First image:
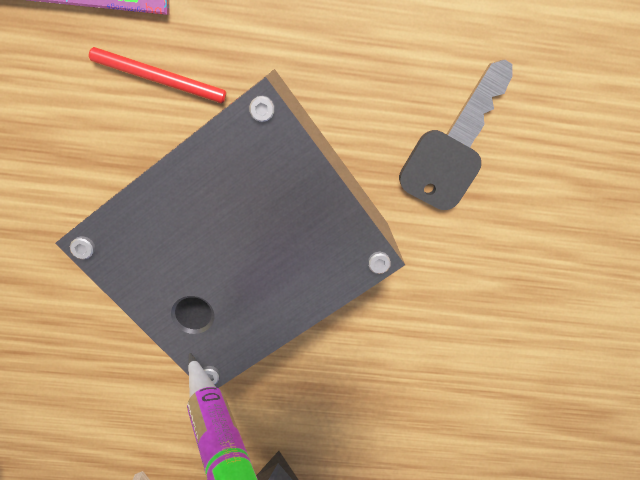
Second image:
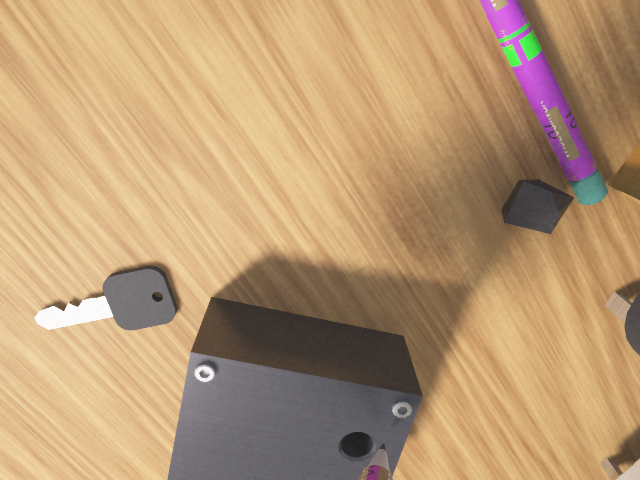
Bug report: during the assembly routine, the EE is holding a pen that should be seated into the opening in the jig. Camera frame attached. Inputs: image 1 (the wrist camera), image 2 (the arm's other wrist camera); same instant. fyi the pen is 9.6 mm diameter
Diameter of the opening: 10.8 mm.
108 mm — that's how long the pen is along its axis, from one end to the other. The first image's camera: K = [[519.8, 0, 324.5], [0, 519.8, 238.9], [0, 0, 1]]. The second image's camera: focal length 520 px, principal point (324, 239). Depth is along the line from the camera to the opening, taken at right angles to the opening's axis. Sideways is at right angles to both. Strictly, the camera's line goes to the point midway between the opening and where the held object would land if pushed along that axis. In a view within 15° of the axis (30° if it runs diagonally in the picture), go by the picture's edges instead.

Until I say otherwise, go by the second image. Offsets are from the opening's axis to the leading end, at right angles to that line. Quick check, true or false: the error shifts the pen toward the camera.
True
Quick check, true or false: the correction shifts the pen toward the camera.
False
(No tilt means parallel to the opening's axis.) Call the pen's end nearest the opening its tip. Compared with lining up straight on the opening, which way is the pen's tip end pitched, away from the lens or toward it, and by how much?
Away from the lens, 19.6°
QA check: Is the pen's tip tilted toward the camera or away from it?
The tip is tilted 19.6° away from the camera.
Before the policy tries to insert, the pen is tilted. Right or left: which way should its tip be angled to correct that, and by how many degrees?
Left, 10.1 degrees
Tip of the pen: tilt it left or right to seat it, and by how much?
Left by 10.1°
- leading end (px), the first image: (190, 354)
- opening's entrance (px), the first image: (192, 315)
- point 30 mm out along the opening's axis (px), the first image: (166, 377)
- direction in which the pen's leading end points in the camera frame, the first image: [-0.40, -0.35, 0.85]
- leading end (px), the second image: (383, 445)
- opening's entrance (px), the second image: (357, 446)
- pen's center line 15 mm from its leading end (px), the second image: (379, 468)
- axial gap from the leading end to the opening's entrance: 5.8 mm
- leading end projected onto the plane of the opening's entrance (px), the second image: (381, 432)
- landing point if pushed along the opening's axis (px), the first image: (194, 343)
